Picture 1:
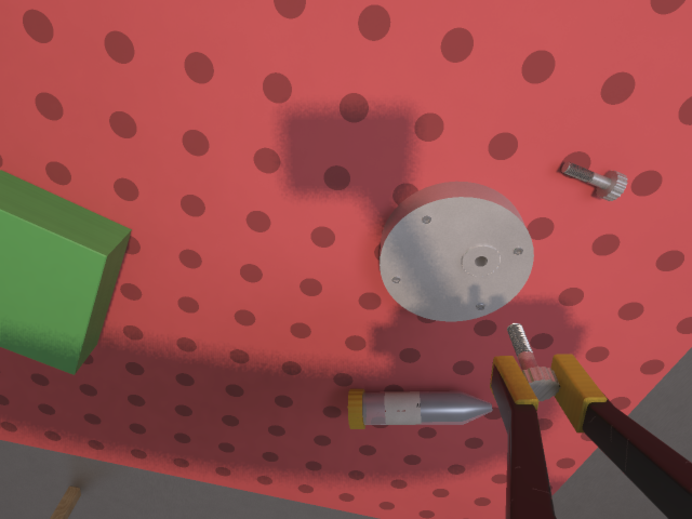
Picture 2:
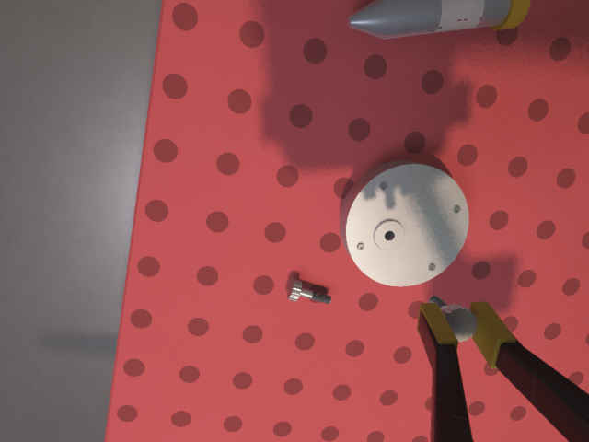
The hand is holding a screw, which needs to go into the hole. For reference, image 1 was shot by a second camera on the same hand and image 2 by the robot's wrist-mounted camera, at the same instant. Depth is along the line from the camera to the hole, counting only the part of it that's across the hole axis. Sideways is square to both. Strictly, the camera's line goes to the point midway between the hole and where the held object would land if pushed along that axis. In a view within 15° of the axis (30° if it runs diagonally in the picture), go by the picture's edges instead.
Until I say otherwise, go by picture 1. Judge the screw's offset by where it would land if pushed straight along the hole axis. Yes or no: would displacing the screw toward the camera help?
No
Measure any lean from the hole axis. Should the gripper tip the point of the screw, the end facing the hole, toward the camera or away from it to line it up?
Away from it
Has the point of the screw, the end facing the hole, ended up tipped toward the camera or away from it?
Toward the camera
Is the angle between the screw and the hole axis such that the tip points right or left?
left
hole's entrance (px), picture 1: (481, 261)
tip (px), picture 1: (514, 327)
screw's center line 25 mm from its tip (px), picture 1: (535, 382)
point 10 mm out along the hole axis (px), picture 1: (484, 272)
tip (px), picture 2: (434, 301)
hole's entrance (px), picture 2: (389, 235)
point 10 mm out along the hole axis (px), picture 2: (395, 240)
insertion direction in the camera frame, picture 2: [-0.11, -0.26, 0.96]
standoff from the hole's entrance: 65 mm
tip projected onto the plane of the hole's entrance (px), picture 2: (387, 254)
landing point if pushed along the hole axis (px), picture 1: (486, 241)
